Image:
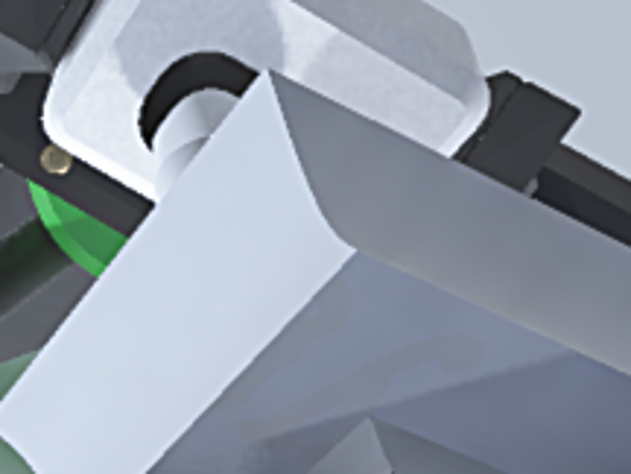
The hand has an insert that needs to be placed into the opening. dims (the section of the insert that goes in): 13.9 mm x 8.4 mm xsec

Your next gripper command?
Swing the insert's back end 13° left and 10° closer to the camera, pivoting on its tip. Then push it straight in.
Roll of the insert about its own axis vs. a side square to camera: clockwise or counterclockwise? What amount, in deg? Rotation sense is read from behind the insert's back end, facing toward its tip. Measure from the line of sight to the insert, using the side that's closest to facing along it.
Counterclockwise, 33°
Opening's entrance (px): (229, 129)
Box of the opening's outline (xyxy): [141, 54, 321, 200]
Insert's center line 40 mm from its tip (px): (355, 447)
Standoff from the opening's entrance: 2.9 mm
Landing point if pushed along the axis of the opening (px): (229, 132)
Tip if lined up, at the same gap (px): (229, 141)
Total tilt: 16°
